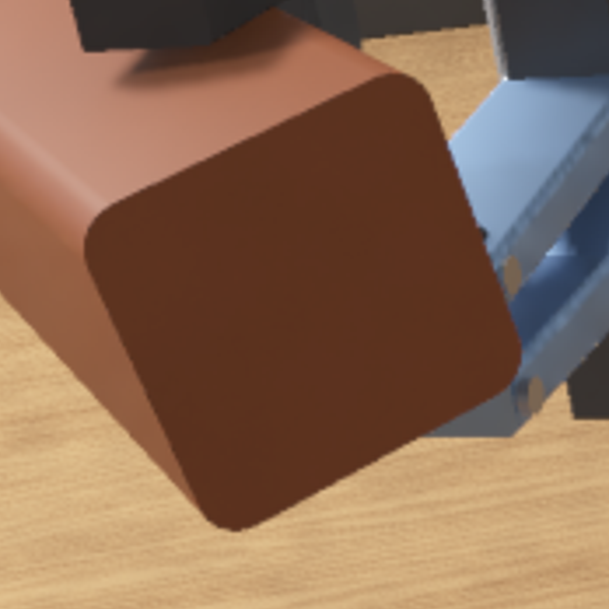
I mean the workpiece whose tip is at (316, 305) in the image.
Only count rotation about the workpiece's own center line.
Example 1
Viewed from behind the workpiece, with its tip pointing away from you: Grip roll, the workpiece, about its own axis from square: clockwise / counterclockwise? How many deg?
Clockwise, 10 degrees

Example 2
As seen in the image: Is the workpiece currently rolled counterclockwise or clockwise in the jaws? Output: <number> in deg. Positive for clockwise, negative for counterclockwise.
-10

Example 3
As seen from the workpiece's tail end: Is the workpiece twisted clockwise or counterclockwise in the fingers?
Clockwise

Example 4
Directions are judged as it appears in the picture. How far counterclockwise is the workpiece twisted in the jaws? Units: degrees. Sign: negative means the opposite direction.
10
